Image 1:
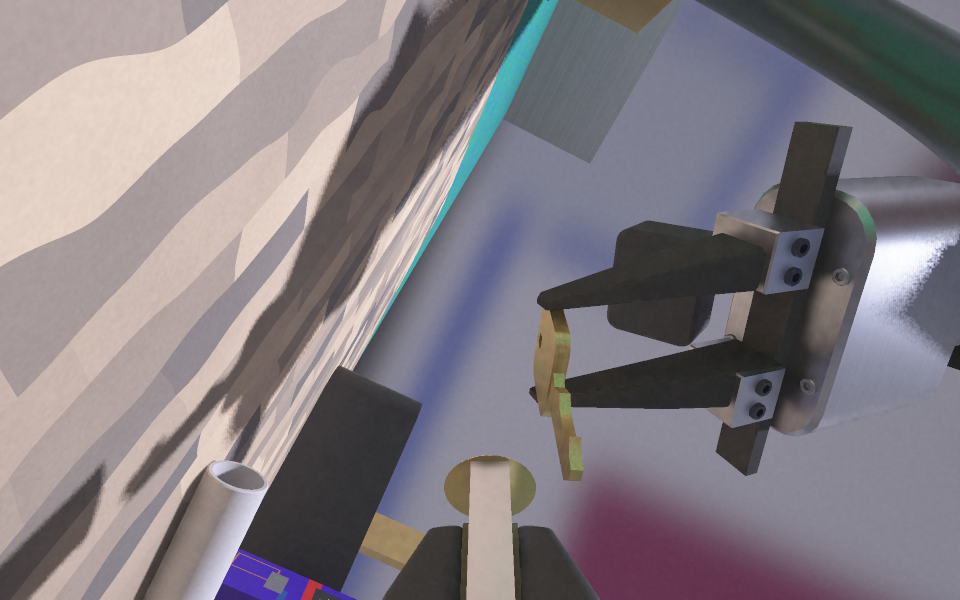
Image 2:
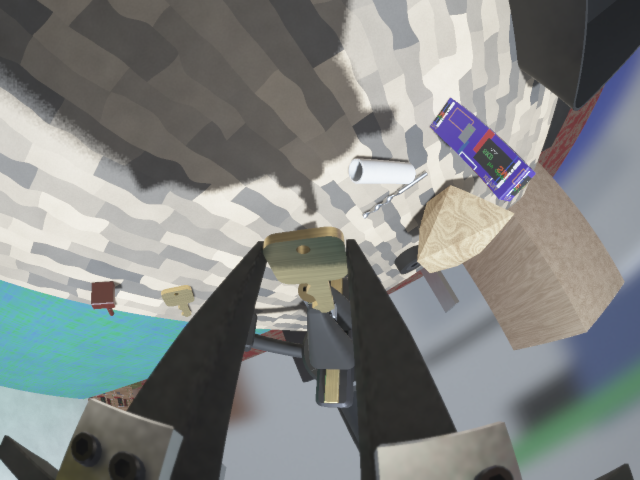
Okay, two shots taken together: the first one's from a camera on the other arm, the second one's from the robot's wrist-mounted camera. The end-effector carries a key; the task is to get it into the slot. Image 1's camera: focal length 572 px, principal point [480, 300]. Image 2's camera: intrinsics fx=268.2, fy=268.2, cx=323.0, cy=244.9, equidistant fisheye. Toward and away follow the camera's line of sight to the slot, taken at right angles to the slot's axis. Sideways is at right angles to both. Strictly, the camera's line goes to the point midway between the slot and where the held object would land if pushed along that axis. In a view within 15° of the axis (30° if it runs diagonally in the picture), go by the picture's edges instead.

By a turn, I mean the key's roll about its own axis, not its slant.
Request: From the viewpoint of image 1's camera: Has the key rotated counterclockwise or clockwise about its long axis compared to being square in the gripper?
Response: clockwise
